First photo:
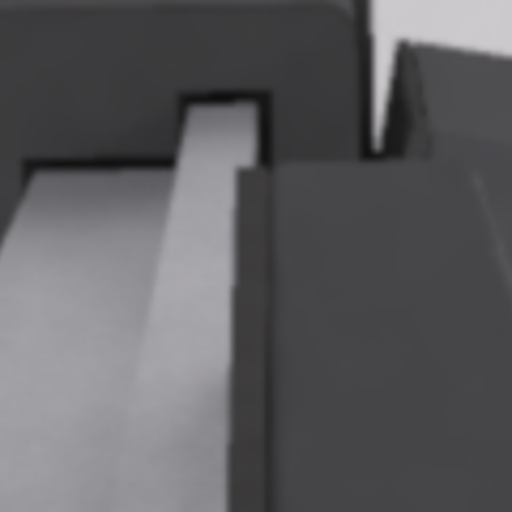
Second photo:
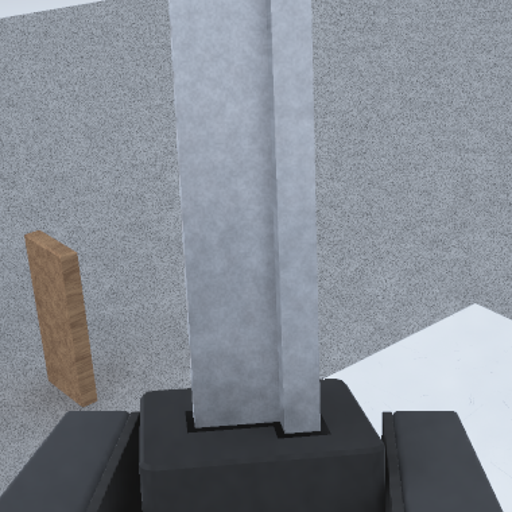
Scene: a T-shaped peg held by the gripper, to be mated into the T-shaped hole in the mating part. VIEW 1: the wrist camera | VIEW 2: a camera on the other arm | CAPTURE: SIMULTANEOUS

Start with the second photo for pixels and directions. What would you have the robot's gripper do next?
It's lined up and straight, so guide it straight in.
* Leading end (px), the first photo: (147, 216)
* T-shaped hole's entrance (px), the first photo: (148, 216)
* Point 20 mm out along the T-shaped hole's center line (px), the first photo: (130, 291)
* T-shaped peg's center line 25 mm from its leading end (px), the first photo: (124, 314)
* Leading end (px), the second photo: (253, 415)
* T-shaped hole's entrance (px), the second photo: (253, 416)
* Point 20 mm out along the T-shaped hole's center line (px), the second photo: (245, 221)
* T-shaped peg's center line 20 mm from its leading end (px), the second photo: (245, 219)
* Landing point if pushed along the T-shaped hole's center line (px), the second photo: (253, 416)
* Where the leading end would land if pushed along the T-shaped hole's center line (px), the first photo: (147, 215)
